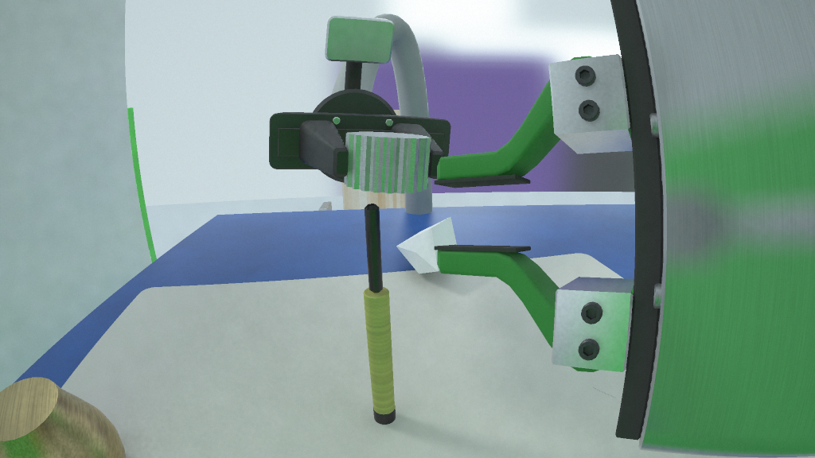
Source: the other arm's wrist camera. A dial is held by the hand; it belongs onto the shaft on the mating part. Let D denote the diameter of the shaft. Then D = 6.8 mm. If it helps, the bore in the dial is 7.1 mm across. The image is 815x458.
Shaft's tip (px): [371, 204]
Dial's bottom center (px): [386, 184]
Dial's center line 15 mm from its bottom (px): [387, 149]
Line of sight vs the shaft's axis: 75.3°
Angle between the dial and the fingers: 90.0°
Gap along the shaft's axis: 10.4 mm
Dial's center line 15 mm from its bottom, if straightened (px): [384, 149]
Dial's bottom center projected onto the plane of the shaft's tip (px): [386, 208]
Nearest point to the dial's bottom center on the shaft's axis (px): [370, 182]

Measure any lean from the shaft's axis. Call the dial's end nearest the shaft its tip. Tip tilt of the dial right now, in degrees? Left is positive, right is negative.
+4.9°

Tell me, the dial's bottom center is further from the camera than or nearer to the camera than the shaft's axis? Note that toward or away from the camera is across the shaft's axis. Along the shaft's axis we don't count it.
Nearer

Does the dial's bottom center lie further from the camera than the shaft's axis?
No

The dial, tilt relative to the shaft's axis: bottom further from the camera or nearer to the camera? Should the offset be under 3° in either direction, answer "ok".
ok

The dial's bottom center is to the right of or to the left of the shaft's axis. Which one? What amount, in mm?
Right, 6.7 mm
